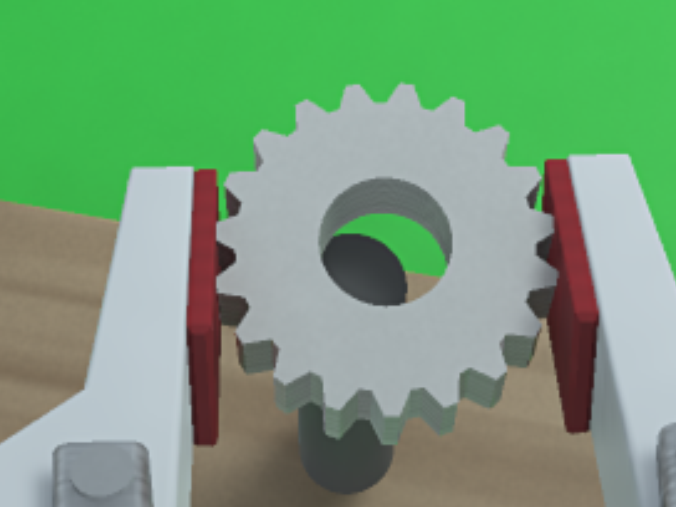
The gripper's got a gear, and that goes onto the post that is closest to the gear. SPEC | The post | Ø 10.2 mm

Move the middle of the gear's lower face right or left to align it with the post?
Left

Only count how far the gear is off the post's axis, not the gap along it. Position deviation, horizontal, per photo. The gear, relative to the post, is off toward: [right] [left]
Right

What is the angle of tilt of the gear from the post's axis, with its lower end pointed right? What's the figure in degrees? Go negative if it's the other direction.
-0.1

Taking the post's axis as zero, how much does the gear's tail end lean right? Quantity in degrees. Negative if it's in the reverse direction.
0.1

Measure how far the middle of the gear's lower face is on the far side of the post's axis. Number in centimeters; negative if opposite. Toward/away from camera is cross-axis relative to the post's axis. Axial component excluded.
0.04

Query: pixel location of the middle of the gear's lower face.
(383, 274)

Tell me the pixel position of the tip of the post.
(350, 286)

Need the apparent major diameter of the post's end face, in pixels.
113 px

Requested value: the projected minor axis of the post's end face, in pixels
107 px

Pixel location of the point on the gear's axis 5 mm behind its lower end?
(384, 253)

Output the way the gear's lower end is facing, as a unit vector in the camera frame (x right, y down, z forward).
[-0.01, 0.58, 0.81]

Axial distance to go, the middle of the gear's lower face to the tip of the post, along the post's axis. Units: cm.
0.19 cm

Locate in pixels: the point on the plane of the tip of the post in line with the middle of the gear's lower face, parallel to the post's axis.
(382, 283)

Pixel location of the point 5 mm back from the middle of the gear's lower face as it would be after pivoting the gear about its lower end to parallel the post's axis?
(384, 250)

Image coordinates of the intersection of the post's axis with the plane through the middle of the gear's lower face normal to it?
(350, 277)
